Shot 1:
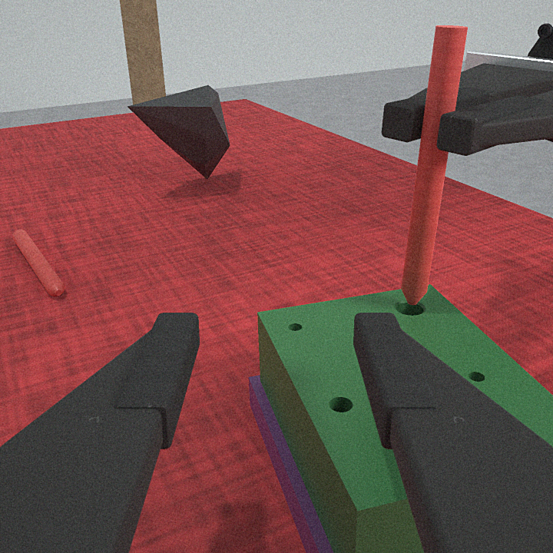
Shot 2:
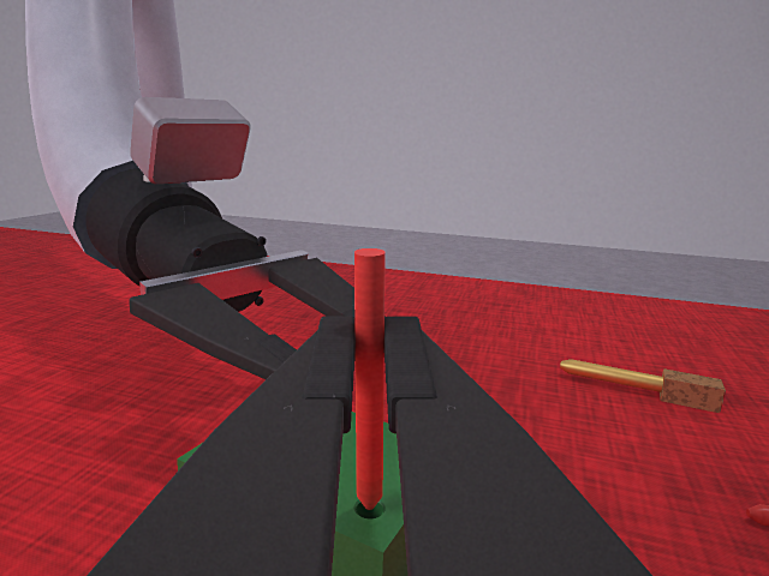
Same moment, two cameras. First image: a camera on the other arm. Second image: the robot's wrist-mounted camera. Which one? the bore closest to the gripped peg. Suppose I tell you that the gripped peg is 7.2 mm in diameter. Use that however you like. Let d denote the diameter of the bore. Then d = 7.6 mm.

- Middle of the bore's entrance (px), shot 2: [369, 507]
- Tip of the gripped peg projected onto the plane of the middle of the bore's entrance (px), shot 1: [411, 306]
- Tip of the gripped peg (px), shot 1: [412, 302]
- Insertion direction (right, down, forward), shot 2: [-0.03, 0.96, 0.28]
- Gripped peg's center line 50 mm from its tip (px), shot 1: [437, 125]
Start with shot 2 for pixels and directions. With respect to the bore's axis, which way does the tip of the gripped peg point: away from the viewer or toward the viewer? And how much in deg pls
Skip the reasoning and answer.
Away, 2°
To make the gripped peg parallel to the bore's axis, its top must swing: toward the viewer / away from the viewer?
Away
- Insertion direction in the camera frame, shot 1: [0.02, 0.89, 0.46]
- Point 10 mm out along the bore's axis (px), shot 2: [370, 477]
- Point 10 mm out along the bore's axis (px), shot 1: [412, 276]
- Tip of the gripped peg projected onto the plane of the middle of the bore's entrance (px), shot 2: [369, 509]
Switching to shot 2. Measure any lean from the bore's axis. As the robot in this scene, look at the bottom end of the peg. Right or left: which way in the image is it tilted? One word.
right
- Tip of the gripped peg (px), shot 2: [369, 506]
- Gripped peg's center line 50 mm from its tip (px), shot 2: [369, 341]
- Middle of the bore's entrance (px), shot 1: [409, 307]
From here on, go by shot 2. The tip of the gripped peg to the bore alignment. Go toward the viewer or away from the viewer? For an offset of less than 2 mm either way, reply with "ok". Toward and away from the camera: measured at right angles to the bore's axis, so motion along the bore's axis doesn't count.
ok
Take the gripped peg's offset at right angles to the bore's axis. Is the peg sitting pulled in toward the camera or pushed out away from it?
Pulled in toward the camera, 0.9 mm.
